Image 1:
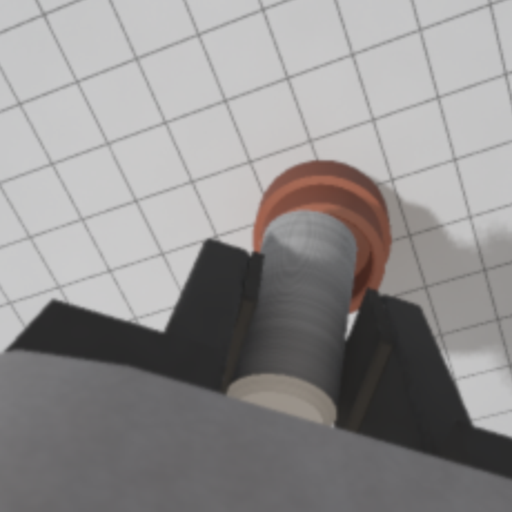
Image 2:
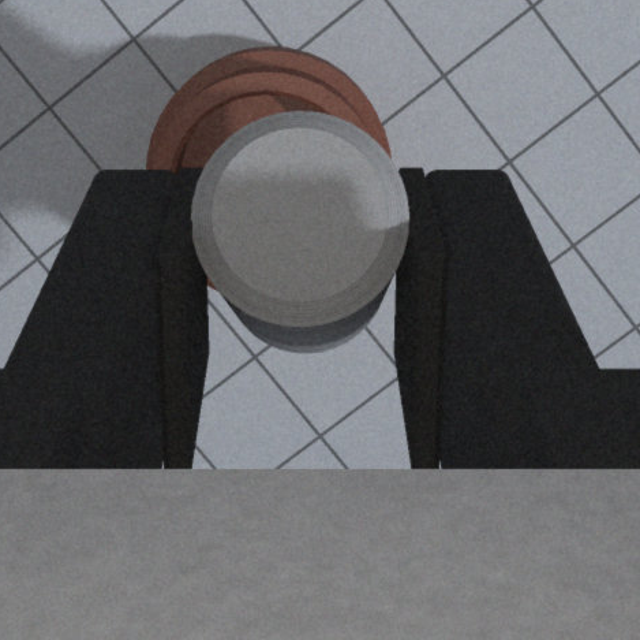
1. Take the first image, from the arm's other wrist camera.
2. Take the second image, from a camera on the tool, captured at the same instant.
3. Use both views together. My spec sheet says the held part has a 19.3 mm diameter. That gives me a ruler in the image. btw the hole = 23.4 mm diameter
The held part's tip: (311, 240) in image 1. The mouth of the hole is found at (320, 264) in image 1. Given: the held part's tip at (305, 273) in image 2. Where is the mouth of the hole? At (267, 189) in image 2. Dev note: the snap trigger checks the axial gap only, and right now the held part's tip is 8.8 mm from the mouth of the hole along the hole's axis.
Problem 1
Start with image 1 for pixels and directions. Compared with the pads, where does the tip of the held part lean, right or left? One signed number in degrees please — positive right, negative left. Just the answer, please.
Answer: -1
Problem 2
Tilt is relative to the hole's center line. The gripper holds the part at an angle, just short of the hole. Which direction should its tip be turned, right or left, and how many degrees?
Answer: Left, 4 degrees
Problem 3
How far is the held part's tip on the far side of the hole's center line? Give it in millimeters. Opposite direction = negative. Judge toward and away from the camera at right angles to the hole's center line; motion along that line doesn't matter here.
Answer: -9.8
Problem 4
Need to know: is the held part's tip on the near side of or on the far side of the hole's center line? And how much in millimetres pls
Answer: 9.8 mm to the near side
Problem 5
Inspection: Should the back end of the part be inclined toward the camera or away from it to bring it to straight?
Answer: The back end should be inclined 19° toward the camera.
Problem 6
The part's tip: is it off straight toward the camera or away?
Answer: Toward, by 19°.
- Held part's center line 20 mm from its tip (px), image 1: (297, 312)
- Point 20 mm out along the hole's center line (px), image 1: (317, 308)
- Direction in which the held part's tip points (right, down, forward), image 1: [0.14, -0.74, 0.65]
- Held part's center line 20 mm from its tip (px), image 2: (303, 251)
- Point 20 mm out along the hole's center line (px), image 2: (262, 217)
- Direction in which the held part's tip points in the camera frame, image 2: [0.02, 0.14, 0.99]
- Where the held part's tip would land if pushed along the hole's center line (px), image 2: (305, 258)
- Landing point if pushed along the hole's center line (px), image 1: (312, 223)
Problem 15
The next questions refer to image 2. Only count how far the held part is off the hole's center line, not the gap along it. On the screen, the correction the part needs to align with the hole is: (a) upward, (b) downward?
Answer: (a) upward
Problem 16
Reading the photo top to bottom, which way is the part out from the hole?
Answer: Toward the bottom
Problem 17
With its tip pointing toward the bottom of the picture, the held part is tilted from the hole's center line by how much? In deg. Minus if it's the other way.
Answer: 19
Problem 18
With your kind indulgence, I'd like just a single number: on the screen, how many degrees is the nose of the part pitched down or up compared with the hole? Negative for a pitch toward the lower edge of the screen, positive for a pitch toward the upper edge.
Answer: -19°
